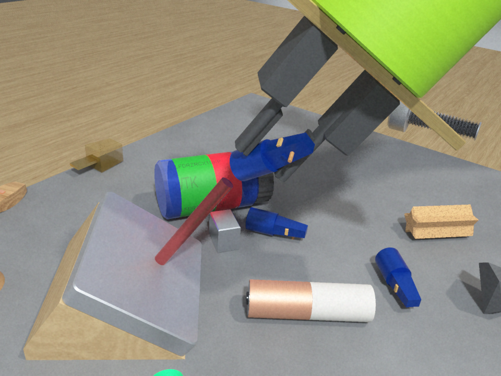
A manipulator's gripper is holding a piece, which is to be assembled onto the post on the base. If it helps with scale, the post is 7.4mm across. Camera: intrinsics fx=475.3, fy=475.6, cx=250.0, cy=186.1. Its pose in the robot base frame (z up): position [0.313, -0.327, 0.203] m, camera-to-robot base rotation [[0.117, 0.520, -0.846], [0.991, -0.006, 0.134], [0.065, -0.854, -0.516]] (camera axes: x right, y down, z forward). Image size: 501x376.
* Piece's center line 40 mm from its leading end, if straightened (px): [290, 106]
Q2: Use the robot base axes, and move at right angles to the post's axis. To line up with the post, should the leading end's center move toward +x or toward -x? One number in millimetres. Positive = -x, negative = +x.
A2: -1.3
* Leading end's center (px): [239, 165]
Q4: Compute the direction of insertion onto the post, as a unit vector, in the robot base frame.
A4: [-0.03, -0.57, -0.82]
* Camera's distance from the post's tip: 24.5 cm
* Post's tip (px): [227, 182]
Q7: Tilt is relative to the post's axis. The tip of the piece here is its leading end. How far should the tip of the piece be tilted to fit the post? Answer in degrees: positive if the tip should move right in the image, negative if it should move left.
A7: +24°
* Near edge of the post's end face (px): [225, 184]
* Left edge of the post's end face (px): [222, 177]
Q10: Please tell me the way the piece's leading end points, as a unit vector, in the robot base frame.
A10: [-0.48, -0.68, -0.55]
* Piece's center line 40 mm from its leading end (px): [305, 143]
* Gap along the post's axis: 11.1 mm
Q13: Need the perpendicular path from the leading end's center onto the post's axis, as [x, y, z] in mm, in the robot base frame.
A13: [1.3, 0.2, -0.2]
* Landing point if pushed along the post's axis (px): [226, 180]
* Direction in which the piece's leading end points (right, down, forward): [-0.77, 0.22, 0.60]
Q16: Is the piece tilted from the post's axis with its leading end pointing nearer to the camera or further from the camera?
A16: Further
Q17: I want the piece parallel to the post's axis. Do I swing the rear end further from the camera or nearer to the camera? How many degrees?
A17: Further, 21°
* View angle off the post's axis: 66°
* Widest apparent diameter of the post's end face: 14 px
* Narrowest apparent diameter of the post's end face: 6 px
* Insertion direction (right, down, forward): [-0.62, 0.69, 0.38]
